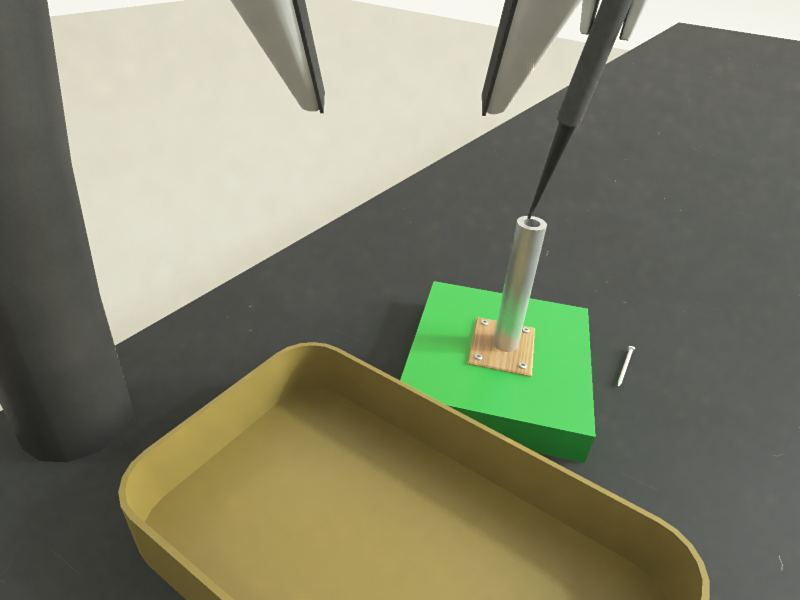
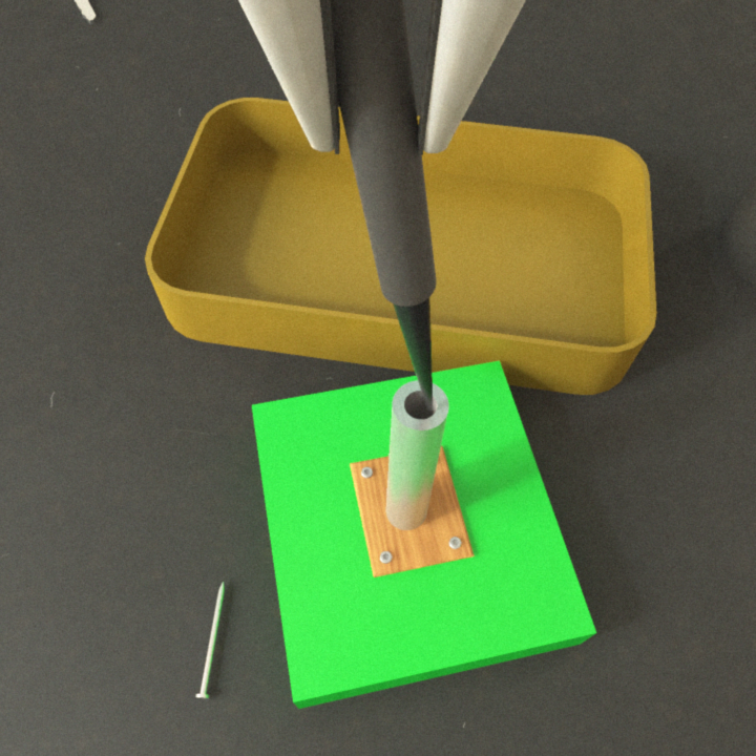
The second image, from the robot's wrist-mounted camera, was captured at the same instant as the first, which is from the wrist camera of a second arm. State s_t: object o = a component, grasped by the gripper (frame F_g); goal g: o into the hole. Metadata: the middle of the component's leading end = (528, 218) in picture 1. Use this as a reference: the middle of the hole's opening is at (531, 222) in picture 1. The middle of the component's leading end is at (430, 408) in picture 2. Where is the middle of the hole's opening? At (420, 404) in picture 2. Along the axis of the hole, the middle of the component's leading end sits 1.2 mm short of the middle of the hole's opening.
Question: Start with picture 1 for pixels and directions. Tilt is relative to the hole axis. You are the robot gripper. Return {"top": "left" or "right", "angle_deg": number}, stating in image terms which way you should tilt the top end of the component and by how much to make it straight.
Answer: {"top": "left", "angle_deg": 9}
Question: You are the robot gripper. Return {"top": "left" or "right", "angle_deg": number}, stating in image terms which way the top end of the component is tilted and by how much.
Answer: {"top": "right", "angle_deg": 9}
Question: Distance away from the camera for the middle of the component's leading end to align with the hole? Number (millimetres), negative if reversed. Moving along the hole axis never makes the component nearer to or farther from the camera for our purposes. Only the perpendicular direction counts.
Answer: -2
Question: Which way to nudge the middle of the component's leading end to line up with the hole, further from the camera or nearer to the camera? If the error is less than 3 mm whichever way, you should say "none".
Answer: none
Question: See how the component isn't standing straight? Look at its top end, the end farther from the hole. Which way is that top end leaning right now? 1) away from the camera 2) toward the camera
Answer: 2
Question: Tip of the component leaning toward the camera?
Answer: No
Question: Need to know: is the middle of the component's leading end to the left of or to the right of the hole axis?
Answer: Left
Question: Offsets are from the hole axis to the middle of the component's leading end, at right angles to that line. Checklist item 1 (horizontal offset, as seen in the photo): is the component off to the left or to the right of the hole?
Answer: Left
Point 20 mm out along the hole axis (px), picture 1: (540, 186)
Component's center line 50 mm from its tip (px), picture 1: (566, 125)
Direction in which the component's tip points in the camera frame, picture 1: [-0.19, 0.75, 0.64]
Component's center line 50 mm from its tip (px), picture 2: (409, 290)
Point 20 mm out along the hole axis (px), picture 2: (425, 364)
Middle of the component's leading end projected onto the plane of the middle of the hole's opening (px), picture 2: (429, 410)
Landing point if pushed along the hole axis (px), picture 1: (528, 220)
